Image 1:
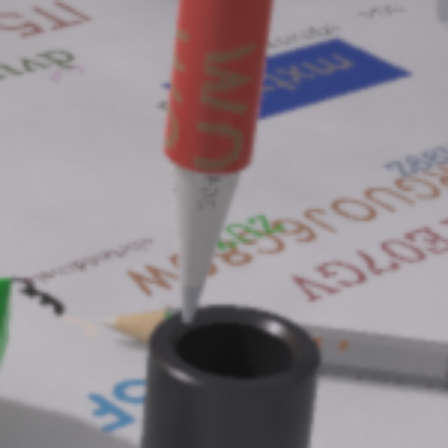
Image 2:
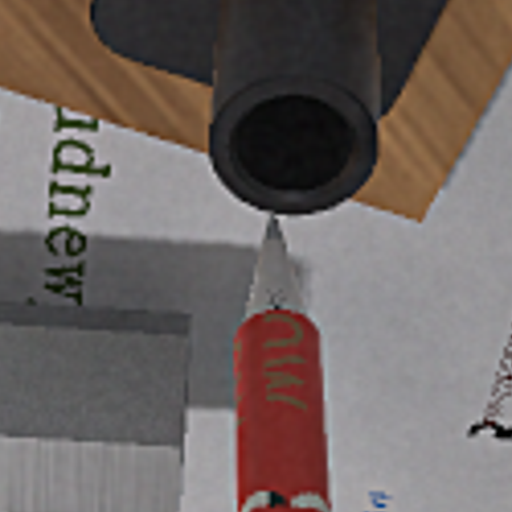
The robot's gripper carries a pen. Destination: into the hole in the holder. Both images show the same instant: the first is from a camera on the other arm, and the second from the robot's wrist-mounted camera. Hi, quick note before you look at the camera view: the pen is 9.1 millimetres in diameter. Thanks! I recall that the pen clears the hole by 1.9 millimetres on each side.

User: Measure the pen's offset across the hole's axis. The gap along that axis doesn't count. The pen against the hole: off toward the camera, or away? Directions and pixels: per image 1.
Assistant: toward the camera
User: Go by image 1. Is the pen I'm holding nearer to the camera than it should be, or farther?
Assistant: It's nearer than it should be.
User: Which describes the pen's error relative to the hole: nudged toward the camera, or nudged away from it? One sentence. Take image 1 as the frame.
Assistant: It's nudged toward the camera.
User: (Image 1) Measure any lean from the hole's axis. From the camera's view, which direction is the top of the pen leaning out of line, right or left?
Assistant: Right
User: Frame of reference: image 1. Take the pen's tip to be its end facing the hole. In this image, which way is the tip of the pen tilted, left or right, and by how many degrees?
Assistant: Left, 1.7 degrees
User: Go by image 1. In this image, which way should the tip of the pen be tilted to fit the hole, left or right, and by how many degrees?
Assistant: Right, 1.7 degrees
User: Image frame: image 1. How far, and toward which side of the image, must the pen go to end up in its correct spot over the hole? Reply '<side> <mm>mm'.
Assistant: right 5.3mm
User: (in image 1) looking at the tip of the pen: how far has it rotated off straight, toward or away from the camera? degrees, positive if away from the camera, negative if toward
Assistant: +2.4°
